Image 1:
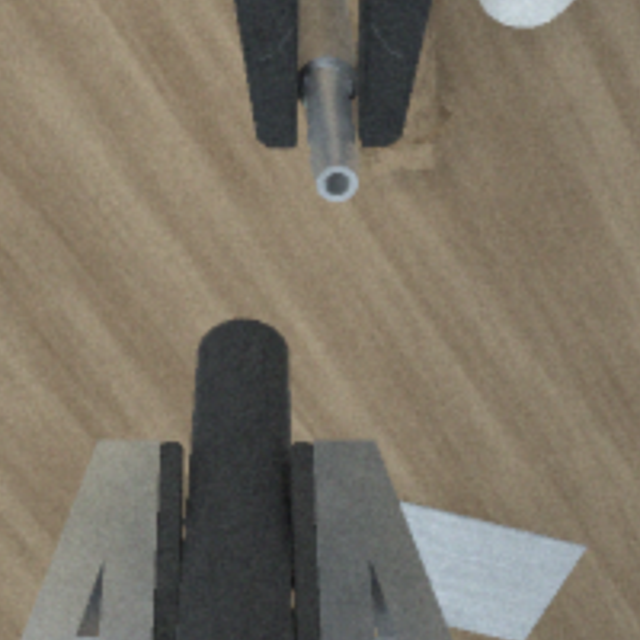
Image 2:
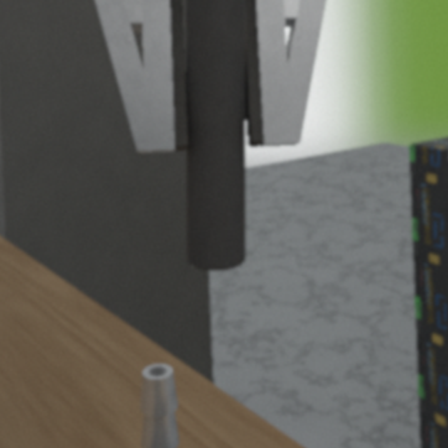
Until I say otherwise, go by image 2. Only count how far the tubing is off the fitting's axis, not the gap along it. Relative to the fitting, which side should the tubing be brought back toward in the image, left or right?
Left
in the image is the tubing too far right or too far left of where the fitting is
too far right
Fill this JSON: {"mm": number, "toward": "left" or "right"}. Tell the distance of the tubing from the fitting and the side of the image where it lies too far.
{"mm": 7.2, "toward": "right"}
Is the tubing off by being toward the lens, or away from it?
Away from the lens, 11.1 mm.
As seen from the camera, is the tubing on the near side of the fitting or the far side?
far
